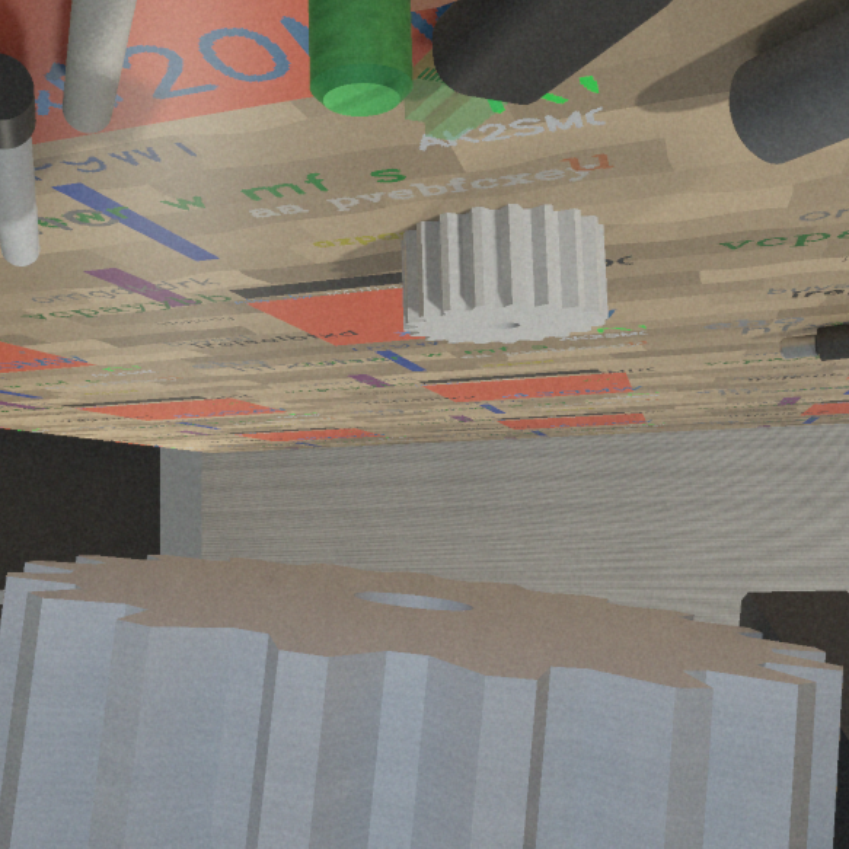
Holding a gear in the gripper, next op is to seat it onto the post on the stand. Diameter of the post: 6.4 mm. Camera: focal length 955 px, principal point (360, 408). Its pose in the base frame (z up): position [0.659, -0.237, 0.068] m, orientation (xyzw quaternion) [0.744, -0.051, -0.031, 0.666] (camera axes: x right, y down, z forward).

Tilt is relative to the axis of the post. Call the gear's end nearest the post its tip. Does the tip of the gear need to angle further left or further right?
Further left
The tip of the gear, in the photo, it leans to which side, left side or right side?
right
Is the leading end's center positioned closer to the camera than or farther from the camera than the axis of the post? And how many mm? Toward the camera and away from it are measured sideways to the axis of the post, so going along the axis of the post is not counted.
5.8 mm farther
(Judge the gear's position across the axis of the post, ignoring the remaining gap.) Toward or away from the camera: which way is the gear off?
Away from the camera
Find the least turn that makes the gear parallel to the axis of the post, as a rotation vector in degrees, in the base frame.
[0, 7, 0]
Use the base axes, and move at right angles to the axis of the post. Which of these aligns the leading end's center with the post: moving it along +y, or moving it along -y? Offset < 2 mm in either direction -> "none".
+y
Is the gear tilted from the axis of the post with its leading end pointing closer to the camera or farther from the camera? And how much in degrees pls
1.0° closer
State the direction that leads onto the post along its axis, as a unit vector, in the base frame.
[0.00, 0.00, -1.00]
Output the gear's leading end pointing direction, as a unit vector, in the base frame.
[0.13, 0.01, -0.99]
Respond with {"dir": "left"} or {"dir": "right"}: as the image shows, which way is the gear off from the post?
{"dir": "right"}
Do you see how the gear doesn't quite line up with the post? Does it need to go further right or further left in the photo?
It needs to go further left.
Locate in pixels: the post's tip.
(361, 100)
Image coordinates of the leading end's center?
(413, 600)
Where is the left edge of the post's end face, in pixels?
(323, 101)
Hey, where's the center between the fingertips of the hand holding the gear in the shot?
(398, 666)
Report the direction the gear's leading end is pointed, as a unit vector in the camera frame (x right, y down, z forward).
[0.10, -0.99, 0.09]
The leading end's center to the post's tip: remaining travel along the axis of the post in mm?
30.7 mm
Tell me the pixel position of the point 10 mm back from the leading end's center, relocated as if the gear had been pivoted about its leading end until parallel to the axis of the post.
(417, 763)
